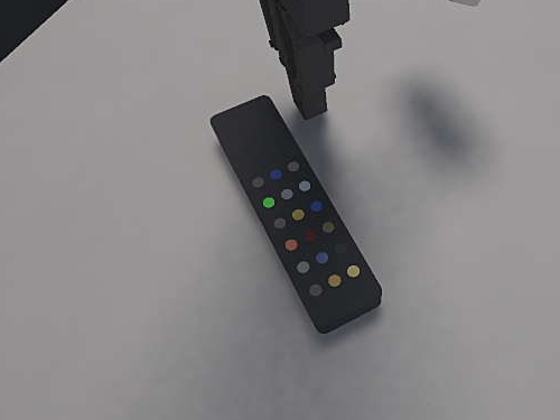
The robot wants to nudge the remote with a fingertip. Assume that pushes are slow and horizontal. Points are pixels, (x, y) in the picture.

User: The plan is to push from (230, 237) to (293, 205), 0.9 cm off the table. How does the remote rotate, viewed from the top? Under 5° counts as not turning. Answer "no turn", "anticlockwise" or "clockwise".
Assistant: no turn
